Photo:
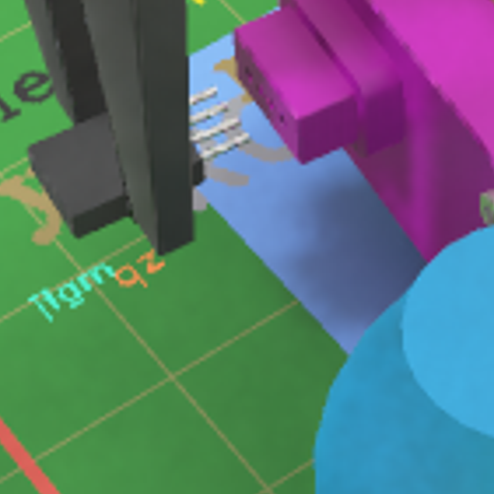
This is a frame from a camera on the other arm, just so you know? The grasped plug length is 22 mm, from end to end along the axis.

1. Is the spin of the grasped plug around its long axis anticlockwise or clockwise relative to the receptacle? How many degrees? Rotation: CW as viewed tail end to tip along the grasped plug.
0°
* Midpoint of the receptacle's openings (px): [265, 98]
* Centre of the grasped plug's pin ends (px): [232, 113]
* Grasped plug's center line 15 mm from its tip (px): [106, 168]
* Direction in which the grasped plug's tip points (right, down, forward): [0.88, -0.44, 0.20]
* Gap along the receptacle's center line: 4.1 mm
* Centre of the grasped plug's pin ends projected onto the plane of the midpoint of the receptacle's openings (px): [266, 98]
